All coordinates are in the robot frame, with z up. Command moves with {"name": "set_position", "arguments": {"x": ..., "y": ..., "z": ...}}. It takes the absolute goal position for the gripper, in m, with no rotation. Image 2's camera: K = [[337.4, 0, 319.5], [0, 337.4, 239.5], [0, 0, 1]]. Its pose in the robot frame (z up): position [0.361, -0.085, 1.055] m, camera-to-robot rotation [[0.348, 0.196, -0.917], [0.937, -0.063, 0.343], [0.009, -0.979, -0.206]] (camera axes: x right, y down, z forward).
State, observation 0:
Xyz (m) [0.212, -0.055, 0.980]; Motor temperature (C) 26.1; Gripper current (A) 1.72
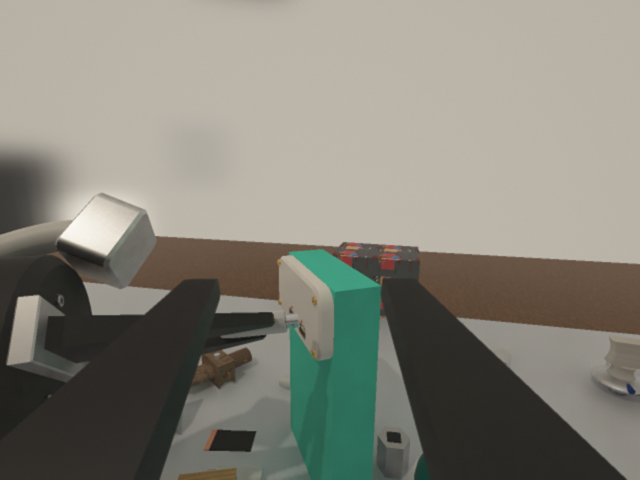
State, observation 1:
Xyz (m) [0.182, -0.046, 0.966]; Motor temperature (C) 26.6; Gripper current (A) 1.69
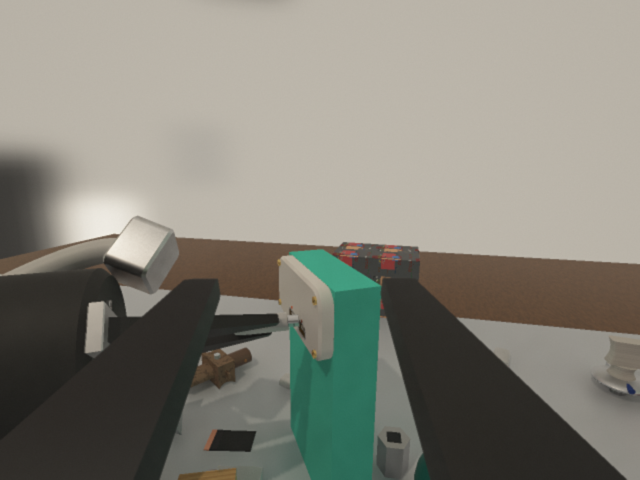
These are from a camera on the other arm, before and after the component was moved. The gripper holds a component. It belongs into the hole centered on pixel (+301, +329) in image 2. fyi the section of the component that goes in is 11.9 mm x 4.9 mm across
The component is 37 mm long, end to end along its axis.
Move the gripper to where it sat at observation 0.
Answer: {"name": "set_position", "arguments": {"x": 0.212, "y": -0.055, "z": 0.980}}
